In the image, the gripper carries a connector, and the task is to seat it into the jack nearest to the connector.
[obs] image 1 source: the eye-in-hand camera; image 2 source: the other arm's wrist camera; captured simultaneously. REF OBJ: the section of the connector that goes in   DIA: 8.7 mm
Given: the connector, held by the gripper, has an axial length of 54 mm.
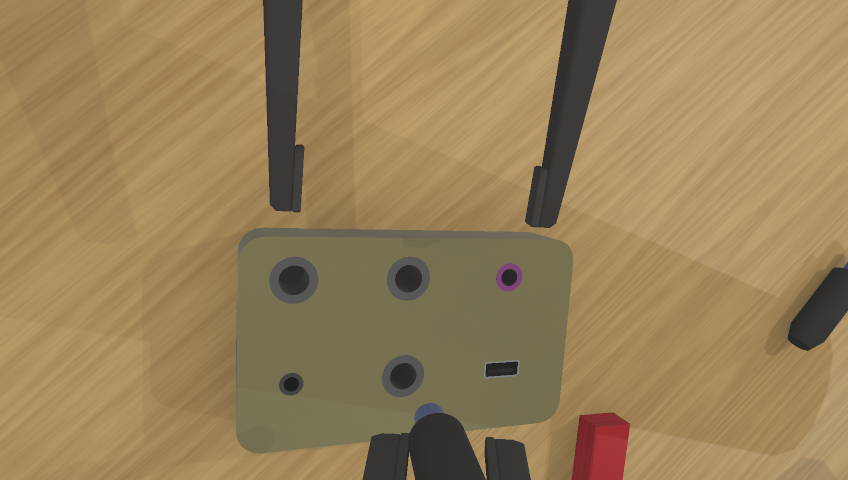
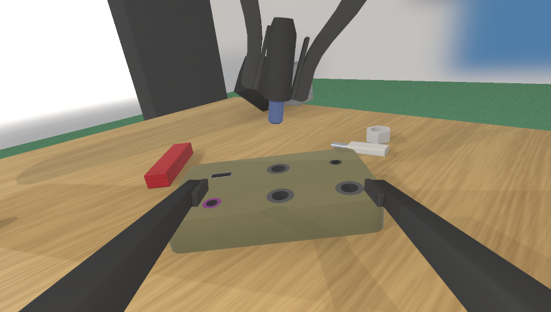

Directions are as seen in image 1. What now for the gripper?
Swing the connector's rear end 11 deg right, pivoting on its tip. Shift the connector 0.14 cm right. Then push it straight in.
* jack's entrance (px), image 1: x=403, y=376
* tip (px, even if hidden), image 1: x=429, y=415
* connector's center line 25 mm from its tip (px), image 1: x=444, y=463
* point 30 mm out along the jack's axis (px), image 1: x=434, y=417
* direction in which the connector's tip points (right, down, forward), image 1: [-0.14, -0.14, 0.98]
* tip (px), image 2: x=275, y=122
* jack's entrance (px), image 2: x=278, y=168
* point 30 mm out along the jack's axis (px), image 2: x=272, y=122
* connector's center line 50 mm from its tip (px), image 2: x=282, y=27
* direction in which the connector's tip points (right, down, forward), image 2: [-0.08, 0.91, 0.40]
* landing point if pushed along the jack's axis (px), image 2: x=280, y=168
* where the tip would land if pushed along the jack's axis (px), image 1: x=399, y=375
